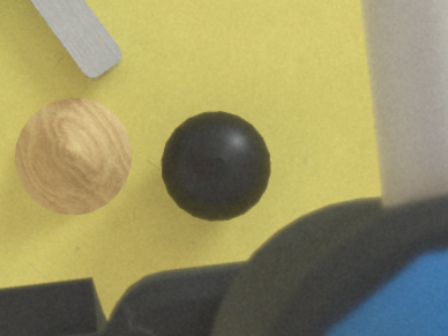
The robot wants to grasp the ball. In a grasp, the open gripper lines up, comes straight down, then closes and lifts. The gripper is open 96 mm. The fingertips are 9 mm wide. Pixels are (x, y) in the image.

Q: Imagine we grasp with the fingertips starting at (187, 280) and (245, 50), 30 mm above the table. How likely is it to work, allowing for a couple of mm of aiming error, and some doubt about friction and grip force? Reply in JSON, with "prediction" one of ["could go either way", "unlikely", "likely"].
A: {"prediction": "could go either way"}
